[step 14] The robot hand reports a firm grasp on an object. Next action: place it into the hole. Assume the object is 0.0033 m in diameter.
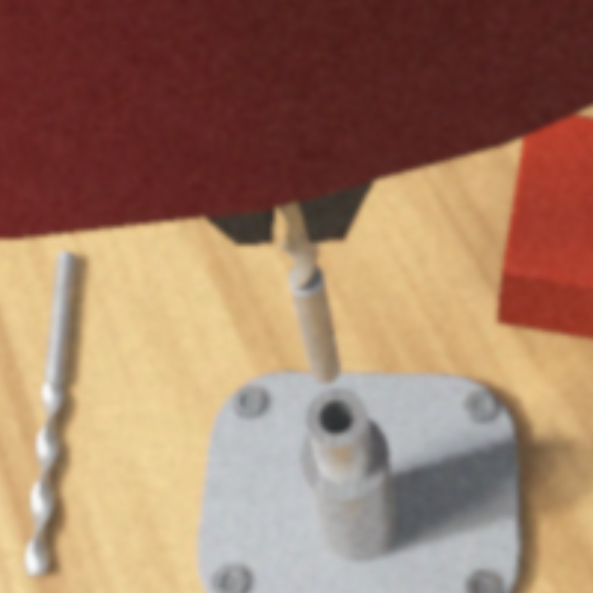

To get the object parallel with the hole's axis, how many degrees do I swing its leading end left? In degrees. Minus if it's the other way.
0

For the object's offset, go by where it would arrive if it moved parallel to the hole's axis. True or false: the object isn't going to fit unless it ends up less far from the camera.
True

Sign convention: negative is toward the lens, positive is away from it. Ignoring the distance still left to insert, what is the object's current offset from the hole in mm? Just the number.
2.7

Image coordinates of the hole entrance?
(336, 417)

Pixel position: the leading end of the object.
(326, 370)

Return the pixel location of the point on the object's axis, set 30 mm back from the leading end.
(298, 241)

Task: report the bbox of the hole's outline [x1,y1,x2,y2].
[318, 399, 354, 434]

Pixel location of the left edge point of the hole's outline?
(318, 421)

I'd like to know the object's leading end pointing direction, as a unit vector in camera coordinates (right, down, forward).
[0.02, 0.55, 0.84]

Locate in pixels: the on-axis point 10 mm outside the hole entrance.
(329, 384)

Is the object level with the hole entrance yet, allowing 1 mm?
no

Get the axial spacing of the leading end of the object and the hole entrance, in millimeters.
7.2 mm

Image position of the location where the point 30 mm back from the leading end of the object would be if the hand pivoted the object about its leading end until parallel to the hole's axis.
(298, 241)

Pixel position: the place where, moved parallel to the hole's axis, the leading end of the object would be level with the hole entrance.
(331, 394)
